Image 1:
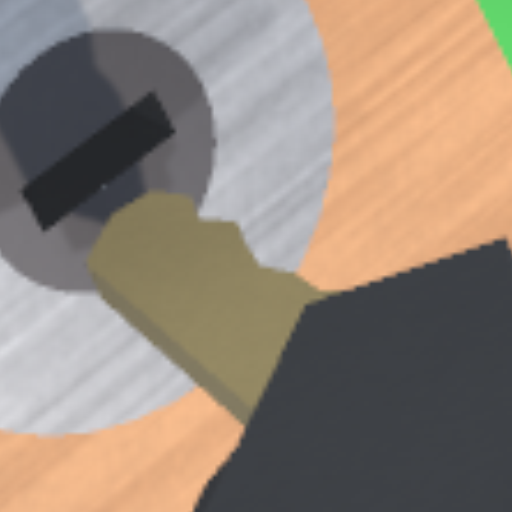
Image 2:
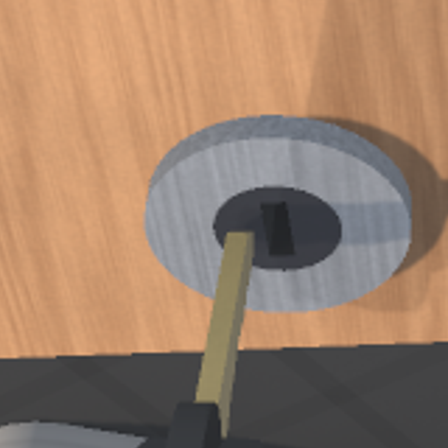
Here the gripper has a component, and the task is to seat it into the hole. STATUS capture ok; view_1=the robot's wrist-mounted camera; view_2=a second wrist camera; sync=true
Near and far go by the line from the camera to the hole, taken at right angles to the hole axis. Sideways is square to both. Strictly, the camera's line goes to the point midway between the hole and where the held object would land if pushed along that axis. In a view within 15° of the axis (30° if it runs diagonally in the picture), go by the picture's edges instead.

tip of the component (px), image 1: (138, 220)
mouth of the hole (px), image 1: (98, 160)
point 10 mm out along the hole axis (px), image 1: (179, 205)
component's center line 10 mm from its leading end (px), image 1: (213, 280)
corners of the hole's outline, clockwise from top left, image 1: (19, 189), (152, 89), (175, 132), (43, 233)
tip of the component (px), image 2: (242, 239)
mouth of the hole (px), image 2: (277, 229)
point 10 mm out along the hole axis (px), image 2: (269, 304)
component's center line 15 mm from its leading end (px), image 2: (223, 349)
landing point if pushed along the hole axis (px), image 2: (244, 230)
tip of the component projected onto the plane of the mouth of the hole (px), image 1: (129, 215)

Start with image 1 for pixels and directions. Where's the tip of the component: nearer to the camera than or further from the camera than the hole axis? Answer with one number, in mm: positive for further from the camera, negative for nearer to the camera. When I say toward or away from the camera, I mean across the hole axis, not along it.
3

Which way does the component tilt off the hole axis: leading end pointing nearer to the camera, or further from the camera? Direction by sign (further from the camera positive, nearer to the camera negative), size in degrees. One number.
0.8

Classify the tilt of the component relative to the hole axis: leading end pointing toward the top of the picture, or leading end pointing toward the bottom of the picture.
up

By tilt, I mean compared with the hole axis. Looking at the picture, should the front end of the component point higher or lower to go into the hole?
lower

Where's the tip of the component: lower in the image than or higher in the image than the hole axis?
lower

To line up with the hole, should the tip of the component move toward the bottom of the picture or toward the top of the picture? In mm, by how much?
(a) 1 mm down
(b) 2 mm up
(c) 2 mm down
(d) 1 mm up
b

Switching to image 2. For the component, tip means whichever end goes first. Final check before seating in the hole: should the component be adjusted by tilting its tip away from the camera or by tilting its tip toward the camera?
It should be adjusted by tilting its tip 3.6° toward the camera.

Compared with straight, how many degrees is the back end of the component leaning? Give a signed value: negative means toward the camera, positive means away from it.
-3.6°
